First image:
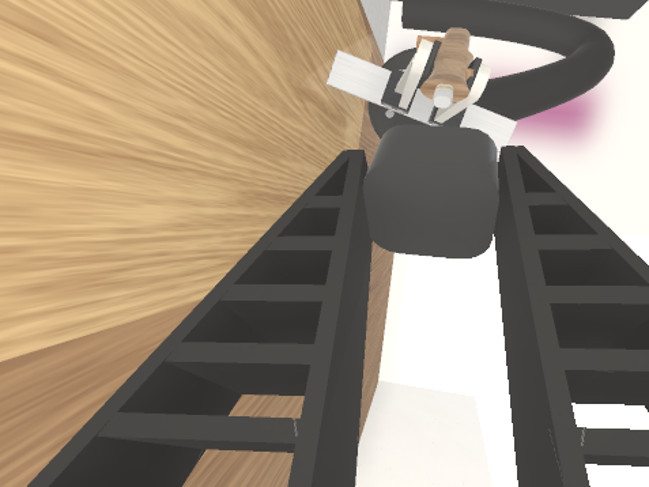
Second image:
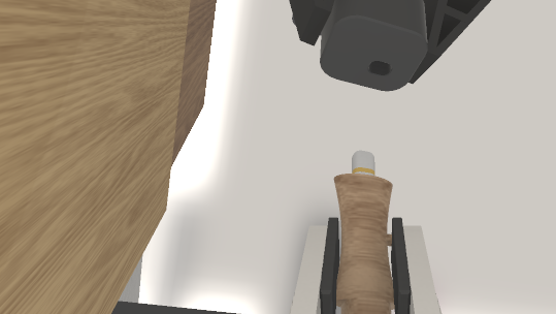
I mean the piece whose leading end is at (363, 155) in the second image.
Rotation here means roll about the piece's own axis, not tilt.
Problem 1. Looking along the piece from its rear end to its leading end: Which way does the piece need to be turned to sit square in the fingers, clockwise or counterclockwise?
counterclockwise
